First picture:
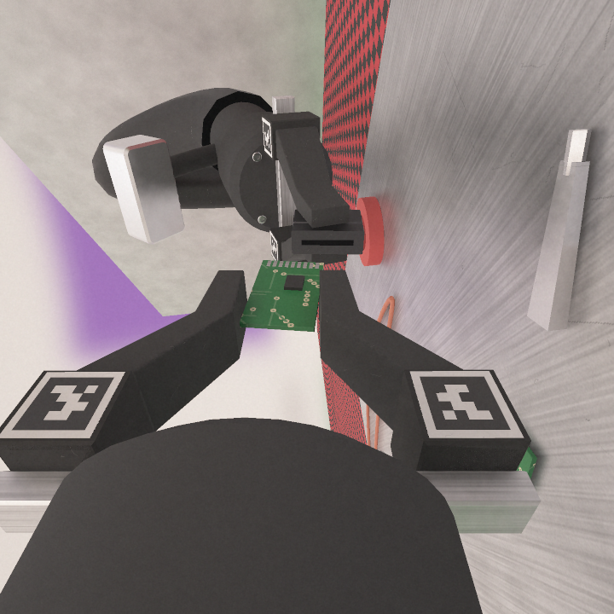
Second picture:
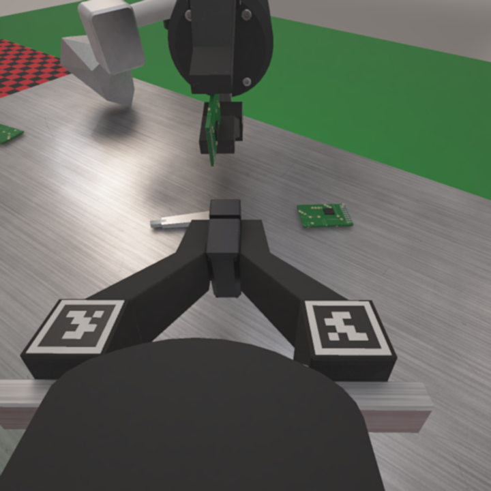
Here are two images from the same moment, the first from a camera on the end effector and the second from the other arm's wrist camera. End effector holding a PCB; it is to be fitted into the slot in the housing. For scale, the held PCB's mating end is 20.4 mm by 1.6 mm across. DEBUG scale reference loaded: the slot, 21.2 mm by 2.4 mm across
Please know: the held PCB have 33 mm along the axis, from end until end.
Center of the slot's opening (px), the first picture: (327, 242)
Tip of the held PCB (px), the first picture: (293, 263)
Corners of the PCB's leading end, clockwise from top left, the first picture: (263, 259), (323, 262), (323, 266), (263, 263)
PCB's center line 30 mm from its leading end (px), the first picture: (278, 320)
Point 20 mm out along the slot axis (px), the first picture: (327, 267)
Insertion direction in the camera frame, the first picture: [0.04, -0.59, 0.81]
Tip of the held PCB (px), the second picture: (210, 148)
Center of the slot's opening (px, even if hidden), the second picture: (227, 225)
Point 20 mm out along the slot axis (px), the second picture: (229, 188)
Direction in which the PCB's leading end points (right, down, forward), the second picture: [-0.04, 0.86, -0.51]
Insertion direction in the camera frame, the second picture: [-0.01, 0.82, -0.57]
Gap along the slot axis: 31 mm
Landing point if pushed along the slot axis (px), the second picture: (203, 204)
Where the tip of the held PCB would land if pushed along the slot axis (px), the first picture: (298, 224)
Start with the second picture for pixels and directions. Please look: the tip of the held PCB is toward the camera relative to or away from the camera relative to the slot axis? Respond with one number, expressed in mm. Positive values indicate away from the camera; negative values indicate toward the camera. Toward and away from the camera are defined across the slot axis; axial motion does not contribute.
-11
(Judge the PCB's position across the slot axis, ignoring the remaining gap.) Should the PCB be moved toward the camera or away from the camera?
away from the camera
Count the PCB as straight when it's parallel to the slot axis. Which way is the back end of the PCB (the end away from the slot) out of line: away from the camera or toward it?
Toward it
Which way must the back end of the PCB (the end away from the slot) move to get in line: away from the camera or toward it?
Away from the camera
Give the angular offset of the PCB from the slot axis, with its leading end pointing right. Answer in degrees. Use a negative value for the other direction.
-1.3
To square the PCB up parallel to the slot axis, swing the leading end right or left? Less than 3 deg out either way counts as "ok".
ok
